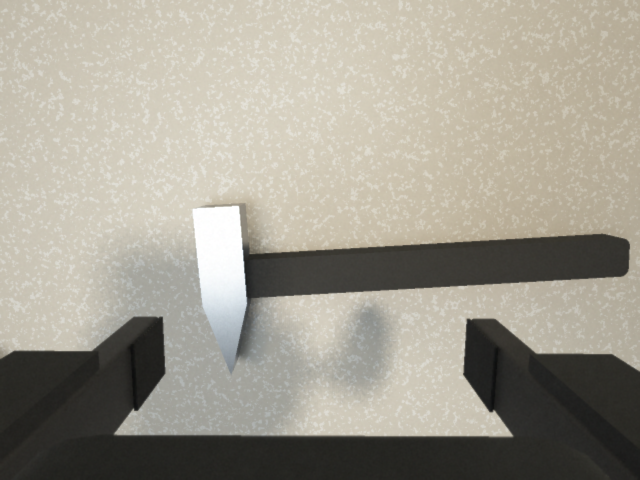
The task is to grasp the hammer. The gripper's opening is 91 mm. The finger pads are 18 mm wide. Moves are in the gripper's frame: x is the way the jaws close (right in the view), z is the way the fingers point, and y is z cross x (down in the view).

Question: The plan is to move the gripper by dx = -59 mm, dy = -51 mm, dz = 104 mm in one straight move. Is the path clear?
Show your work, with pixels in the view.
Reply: Path of the gripper's tip: (314, 345) to (199, 170)
Height above the table: 125 mm to 21 mm
Nothing is in the way.
Answer: Yes
